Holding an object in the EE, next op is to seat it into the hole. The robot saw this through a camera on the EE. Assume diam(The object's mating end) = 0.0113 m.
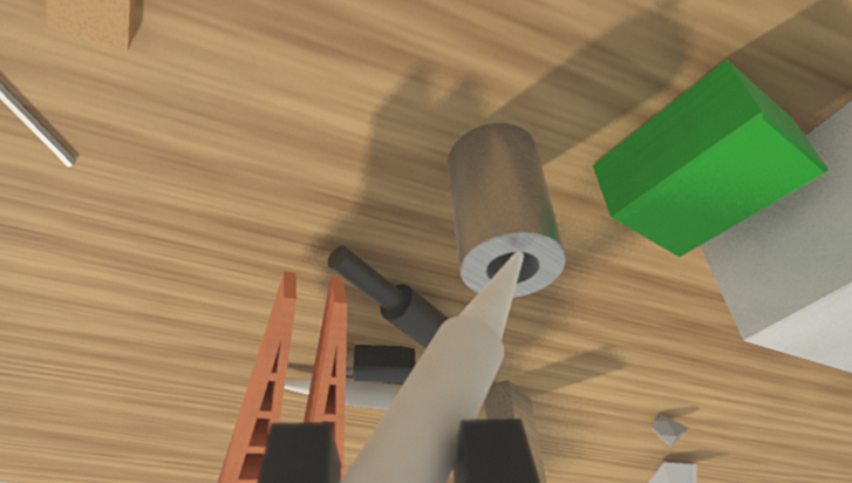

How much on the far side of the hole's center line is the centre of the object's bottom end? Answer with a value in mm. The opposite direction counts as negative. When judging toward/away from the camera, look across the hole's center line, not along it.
-7.6
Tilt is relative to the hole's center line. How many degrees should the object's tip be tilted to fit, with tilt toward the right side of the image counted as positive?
-19°
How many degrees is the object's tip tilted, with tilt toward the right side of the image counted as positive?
19°
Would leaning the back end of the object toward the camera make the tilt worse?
Yes
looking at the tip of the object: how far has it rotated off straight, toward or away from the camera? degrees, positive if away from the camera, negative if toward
+27°
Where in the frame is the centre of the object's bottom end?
(519, 255)
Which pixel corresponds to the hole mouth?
(512, 268)
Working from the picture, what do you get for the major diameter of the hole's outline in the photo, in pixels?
54 px
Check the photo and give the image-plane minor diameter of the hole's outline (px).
32 px
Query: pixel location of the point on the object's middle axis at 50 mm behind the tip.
(453, 375)
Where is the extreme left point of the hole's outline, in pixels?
(486, 273)
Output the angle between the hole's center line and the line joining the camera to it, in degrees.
53°
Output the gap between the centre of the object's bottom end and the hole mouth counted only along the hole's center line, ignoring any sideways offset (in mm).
1.9 mm
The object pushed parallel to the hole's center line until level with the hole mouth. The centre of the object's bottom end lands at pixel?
(518, 249)
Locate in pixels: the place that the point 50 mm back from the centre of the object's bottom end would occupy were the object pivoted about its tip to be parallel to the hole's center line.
(557, 444)
